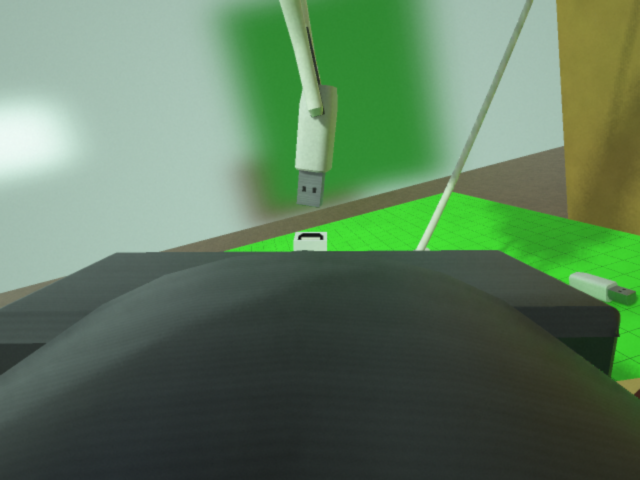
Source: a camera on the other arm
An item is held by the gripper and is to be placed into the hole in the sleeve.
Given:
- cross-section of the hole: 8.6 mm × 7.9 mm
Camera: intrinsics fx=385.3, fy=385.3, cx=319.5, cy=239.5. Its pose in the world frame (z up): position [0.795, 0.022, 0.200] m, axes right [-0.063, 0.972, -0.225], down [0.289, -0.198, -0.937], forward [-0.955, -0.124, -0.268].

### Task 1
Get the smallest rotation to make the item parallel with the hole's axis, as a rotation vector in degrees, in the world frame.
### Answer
[5, 0, 0]
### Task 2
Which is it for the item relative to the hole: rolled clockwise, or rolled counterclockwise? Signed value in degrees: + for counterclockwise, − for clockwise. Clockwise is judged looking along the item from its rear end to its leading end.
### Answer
-14
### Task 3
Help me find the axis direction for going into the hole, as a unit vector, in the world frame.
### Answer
[-0.01, -0.22, -0.97]
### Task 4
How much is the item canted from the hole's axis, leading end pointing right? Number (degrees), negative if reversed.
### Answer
-5
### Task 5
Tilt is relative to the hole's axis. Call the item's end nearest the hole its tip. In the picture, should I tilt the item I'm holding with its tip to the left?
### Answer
No
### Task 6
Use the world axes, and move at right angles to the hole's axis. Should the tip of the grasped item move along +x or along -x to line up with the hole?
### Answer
+x
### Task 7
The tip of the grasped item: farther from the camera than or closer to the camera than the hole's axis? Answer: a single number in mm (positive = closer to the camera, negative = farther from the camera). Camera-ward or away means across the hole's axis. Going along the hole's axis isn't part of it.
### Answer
-4.8
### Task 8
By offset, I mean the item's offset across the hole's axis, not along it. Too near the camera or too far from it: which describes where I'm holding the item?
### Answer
Too far from it.
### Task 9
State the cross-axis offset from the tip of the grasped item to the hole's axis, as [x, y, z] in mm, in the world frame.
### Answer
[4.8, 0.3, -0.1]
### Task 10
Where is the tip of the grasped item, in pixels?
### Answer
[310, 204]
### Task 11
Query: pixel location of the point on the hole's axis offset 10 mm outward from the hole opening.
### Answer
[310, 207]
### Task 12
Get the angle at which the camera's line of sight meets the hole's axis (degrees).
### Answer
73
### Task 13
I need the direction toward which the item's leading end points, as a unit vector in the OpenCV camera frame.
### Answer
[-0.09, 0.95, 0.31]
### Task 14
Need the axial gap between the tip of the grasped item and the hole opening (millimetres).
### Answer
10.2
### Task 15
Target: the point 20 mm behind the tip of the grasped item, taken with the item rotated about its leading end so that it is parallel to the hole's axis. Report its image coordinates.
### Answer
[310, 144]
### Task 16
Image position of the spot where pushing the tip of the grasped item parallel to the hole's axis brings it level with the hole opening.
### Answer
[311, 232]
